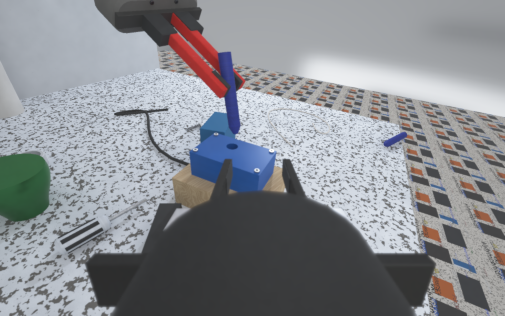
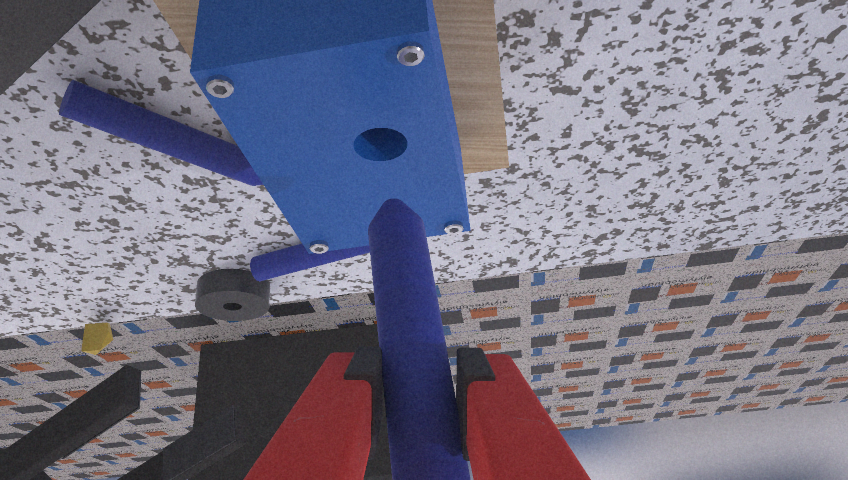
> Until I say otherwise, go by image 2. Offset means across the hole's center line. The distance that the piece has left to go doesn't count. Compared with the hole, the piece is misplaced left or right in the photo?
Right
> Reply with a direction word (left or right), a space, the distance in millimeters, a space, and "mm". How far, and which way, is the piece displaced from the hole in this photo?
right 2.6 mm
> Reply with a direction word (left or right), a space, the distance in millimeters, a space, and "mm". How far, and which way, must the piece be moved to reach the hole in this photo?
left 2.6 mm
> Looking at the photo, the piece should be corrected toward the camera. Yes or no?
Yes
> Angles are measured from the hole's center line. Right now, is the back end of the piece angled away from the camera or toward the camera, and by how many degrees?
Toward the camera, 15 degrees
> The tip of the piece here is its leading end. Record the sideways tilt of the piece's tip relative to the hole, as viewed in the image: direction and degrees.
Left, 3°
